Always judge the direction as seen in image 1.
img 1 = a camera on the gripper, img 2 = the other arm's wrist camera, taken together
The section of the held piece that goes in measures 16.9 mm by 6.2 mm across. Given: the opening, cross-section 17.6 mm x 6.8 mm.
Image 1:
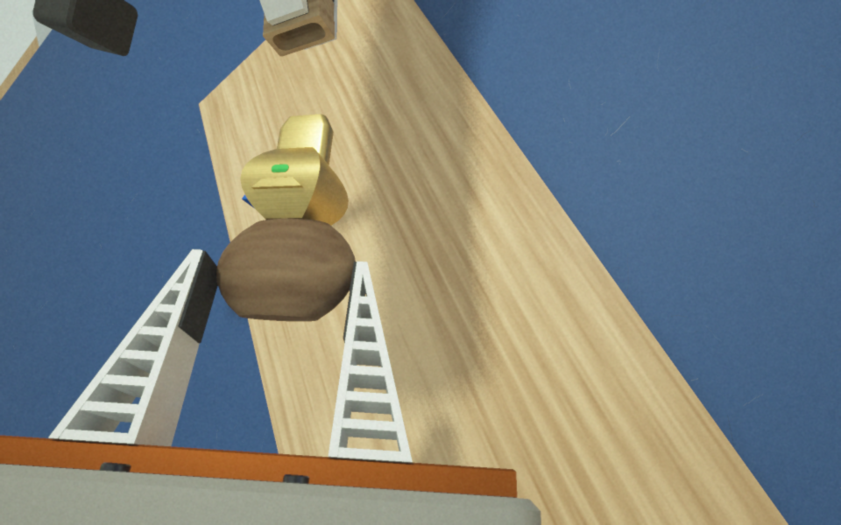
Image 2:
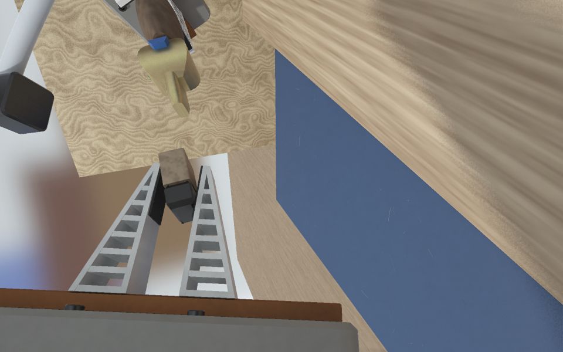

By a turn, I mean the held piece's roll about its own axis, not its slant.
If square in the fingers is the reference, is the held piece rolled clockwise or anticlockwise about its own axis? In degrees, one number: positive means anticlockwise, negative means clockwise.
14
